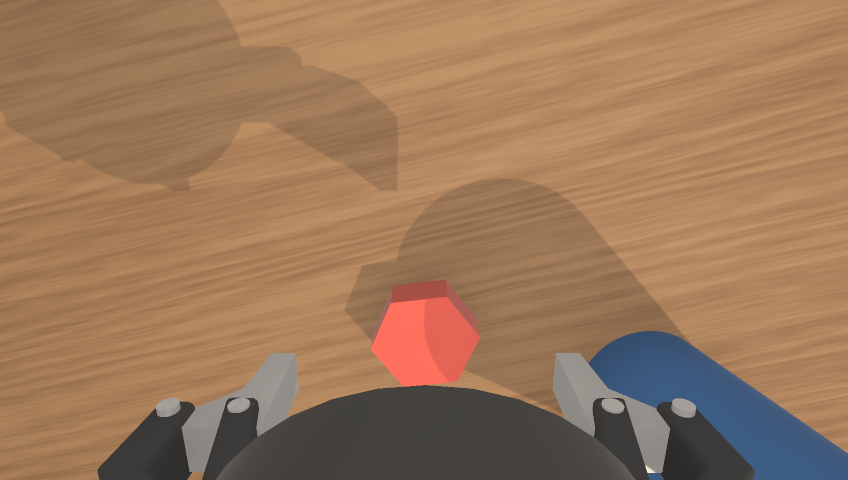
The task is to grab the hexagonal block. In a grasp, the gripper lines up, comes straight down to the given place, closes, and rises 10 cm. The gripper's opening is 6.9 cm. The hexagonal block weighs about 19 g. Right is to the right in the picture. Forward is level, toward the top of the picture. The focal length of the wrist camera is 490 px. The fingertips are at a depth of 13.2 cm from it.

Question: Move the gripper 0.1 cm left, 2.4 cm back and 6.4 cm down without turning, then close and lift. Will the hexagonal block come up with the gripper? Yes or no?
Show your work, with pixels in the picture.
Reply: Open fingertips: [339, 335] and [508, 335]
Their height above the table: 0.9 cm
Way in: clear.
The fingers overlap it by 0.8 cm from their tips.
Width at the pads: 4.1 cm
Once gripped, the pads press on it head-on.
Weight: about 19 g
Center of mass: [425, 332], 0.1 cm horizontally from the middle of where it's gripped
The pads can hold that.
Answer: Yes
